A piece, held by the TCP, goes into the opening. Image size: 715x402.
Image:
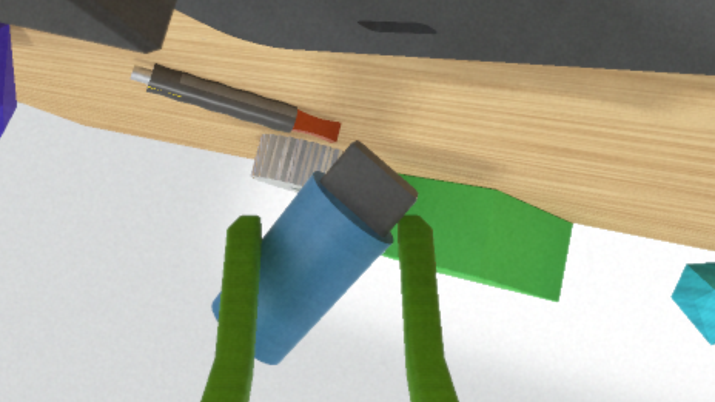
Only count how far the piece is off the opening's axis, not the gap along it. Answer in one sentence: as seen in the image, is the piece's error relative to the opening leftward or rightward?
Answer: Its error is rightward.
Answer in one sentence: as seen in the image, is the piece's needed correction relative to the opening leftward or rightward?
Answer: Its needed correction is leftward.
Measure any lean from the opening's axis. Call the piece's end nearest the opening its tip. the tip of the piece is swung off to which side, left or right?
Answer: right
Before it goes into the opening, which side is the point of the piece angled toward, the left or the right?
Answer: It's angled toward the right.
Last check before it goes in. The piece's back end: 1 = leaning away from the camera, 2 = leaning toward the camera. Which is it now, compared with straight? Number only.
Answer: 1
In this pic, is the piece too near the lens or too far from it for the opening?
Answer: Too near
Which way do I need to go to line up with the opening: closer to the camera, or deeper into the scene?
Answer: Deeper into the scene.
